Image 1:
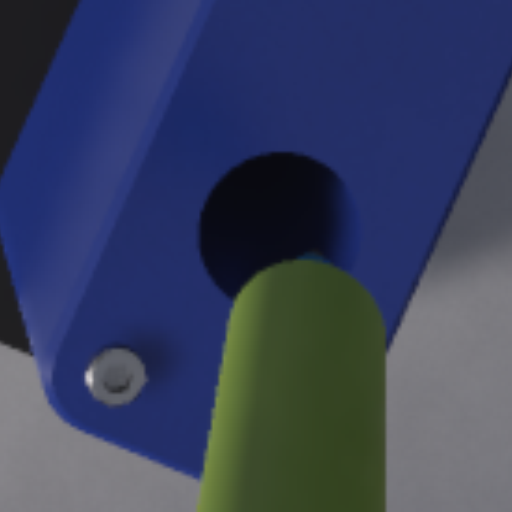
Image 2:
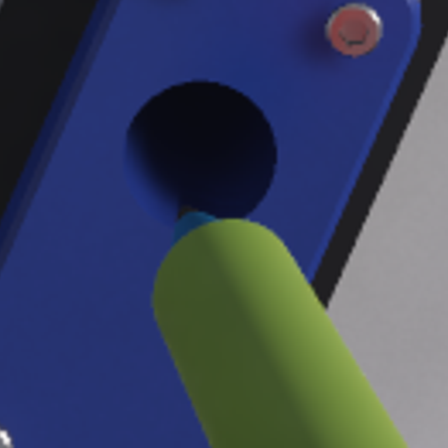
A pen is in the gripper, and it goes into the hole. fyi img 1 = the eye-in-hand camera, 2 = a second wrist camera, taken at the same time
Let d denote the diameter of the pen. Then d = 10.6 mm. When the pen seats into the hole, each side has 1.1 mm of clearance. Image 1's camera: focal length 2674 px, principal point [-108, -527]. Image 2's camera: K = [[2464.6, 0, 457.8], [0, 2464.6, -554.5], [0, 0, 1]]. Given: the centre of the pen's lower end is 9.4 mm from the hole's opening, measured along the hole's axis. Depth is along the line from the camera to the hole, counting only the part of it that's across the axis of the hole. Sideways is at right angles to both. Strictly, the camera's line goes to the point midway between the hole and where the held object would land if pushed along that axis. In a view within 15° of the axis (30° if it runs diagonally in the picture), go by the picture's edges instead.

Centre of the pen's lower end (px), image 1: [314, 256]
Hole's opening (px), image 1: [279, 233]
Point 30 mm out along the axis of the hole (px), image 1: [368, 382]
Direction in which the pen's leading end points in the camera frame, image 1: [0.18, -0.04, 0.98]
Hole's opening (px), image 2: [199, 156]
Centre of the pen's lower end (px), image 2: [184, 213]
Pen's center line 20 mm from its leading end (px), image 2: [234, 309]
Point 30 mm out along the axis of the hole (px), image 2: [177, 298]
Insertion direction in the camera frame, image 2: [-0.05, -0.05, 1.00]
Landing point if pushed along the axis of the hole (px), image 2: [191, 173]
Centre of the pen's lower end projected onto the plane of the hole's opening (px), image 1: [288, 215]
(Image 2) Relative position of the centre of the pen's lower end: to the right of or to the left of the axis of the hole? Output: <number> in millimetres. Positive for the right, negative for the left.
-0.5
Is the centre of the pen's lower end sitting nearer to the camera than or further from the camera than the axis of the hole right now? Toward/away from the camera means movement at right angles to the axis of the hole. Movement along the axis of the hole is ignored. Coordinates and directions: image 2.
Further
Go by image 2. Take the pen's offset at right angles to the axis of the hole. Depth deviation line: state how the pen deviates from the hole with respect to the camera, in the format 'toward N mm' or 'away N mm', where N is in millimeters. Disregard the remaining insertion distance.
away 1.4 mm
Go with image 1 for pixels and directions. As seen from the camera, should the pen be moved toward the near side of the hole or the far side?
far
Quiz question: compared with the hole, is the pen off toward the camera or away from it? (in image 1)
Toward it
